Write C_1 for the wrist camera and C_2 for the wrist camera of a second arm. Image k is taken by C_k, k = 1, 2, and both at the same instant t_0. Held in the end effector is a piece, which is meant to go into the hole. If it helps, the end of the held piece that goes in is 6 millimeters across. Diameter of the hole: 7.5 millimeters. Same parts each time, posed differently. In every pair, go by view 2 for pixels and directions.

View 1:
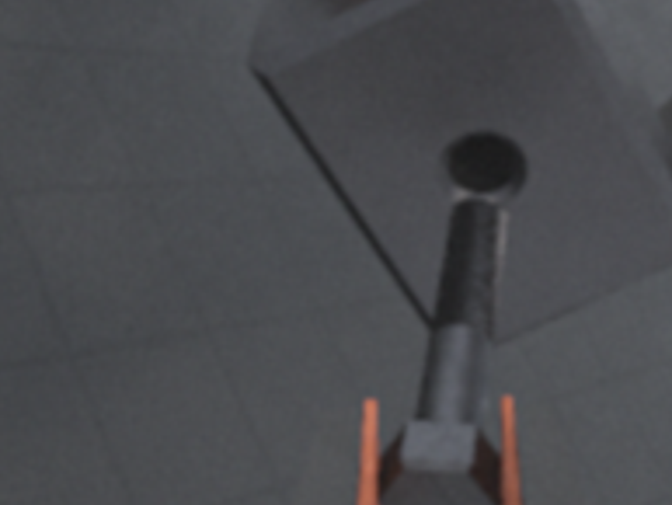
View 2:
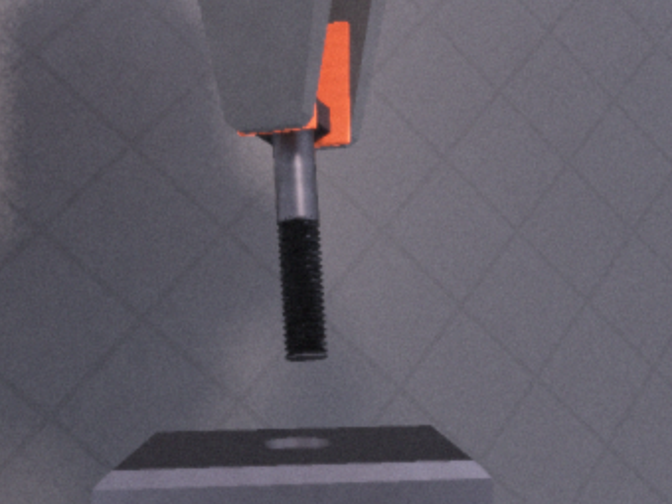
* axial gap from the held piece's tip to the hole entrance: 11 mm

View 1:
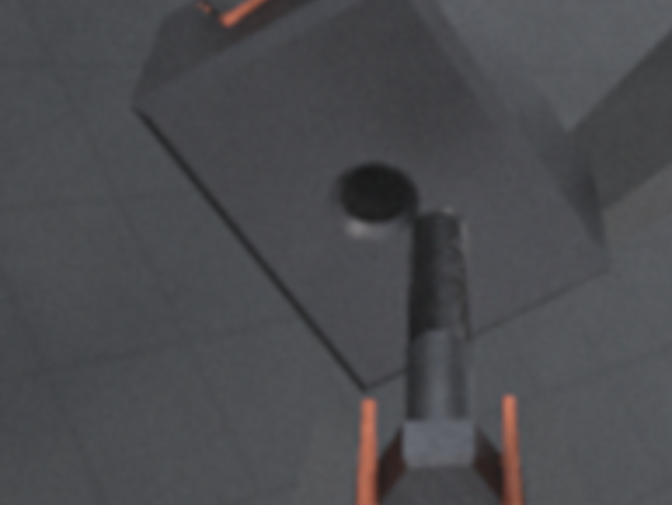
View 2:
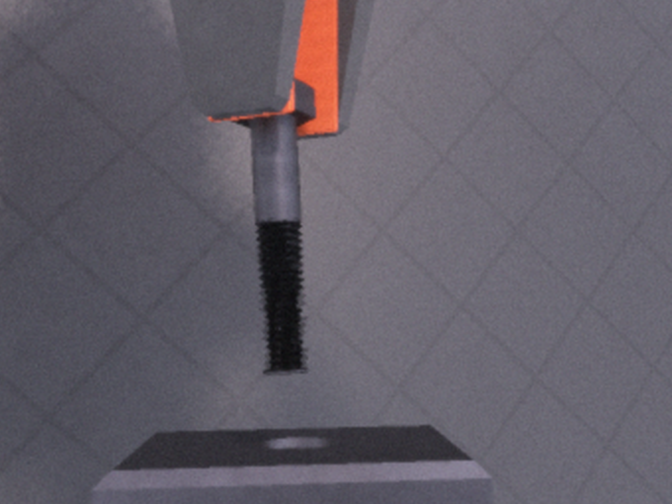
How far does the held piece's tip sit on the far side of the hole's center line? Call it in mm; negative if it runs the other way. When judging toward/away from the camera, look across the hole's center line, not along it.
-7
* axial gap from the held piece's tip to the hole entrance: 10 mm
